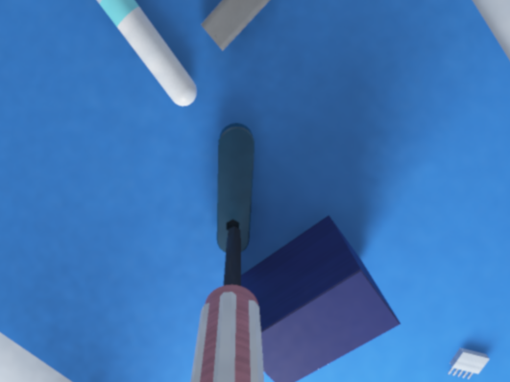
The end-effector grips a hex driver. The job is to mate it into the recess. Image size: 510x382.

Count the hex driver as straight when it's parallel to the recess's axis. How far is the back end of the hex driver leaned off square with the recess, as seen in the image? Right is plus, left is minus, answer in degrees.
-2°
